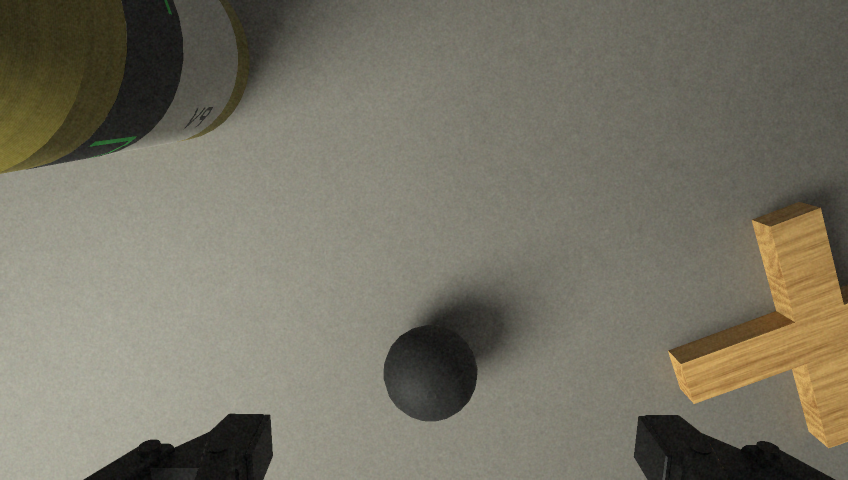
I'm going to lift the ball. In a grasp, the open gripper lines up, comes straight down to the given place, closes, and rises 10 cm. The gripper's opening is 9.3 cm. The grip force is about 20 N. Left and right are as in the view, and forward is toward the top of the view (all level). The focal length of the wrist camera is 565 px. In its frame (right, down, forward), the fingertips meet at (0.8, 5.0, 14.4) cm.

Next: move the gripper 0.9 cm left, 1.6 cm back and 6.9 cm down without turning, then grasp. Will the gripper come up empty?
Yes.

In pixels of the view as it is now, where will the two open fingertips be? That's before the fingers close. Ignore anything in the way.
(296, 367) and (540, 368)

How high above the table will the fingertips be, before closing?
3.6 cm

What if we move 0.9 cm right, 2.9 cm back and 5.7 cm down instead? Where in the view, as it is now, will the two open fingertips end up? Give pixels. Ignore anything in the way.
(340, 415) and (594, 416)

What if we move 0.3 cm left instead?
(259, 435) and (623, 436)

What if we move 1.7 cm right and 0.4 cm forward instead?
(340, 421) and (704, 422)

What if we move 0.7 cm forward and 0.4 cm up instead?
(265, 421) and (644, 422)

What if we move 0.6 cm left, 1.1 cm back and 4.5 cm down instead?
(288, 387) and (564, 388)

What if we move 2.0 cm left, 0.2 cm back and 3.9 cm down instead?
(239, 370) and (527, 371)
